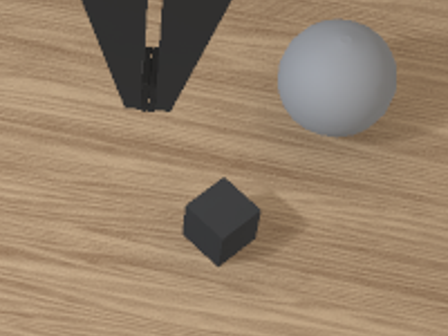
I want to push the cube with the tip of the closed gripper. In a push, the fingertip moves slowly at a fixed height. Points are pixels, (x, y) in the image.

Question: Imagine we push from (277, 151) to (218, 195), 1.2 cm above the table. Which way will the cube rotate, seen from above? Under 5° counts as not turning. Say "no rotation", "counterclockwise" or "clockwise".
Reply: counterclockwise

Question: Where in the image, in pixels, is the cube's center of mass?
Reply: (221, 222)
